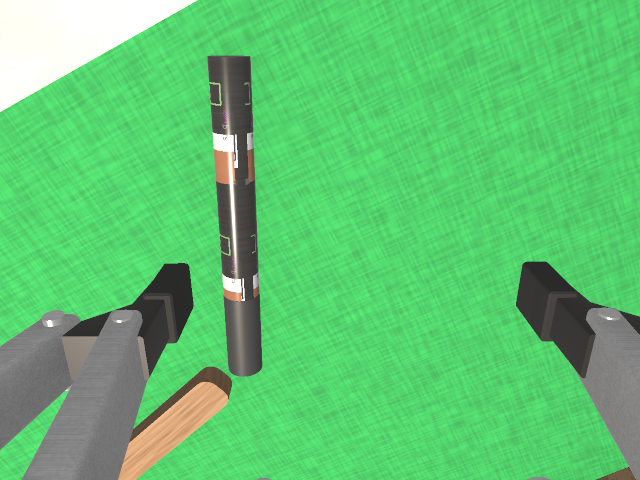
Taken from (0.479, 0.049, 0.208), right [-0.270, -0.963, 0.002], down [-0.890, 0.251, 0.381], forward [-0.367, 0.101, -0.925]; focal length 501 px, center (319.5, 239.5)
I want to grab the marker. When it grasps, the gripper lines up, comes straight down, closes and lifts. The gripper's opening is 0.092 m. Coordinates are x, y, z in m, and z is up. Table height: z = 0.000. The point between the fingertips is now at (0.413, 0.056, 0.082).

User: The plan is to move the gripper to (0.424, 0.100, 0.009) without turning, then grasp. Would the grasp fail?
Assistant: No

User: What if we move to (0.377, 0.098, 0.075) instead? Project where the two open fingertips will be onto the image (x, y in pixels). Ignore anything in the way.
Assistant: (117, 399) and (397, 398)

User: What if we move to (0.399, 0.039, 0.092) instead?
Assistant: (263, 332) and (603, 330)

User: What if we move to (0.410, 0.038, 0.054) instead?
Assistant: (268, 240) and (545, 239)

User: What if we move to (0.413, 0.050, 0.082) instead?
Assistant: (212, 280) and (539, 279)

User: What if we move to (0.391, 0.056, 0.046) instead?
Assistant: (237, 291) and (489, 290)

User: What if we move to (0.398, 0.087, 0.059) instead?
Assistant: (140, 312) and (409, 311)

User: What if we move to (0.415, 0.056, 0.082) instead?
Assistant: (190, 281) and (517, 279)
